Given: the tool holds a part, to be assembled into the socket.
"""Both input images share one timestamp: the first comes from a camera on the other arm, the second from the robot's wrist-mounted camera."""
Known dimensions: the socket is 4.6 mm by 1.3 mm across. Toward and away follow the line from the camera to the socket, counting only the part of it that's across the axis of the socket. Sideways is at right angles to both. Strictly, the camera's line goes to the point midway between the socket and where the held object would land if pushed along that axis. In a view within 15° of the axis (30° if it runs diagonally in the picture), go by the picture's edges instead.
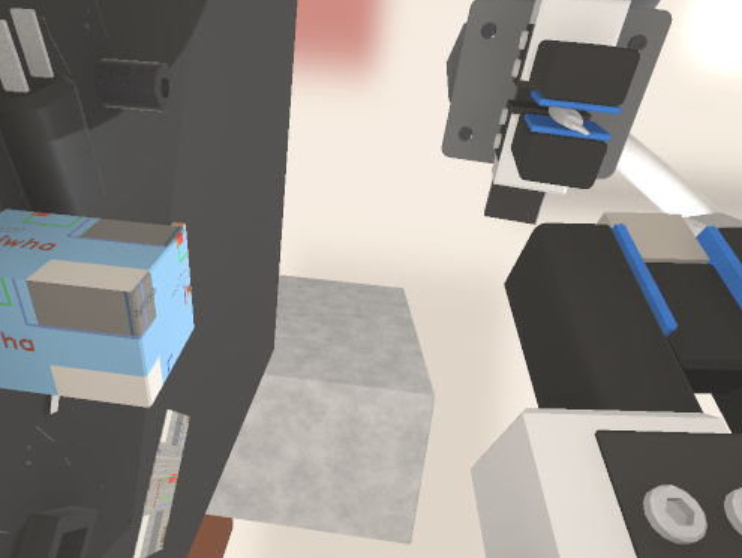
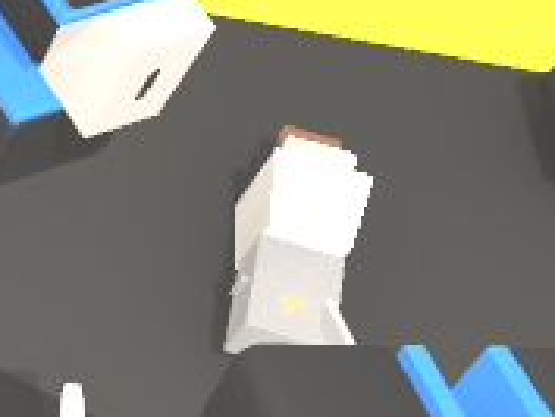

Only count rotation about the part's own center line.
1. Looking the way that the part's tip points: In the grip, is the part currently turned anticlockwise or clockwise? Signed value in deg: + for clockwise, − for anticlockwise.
-19
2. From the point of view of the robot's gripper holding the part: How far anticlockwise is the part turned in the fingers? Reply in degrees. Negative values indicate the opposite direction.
+19
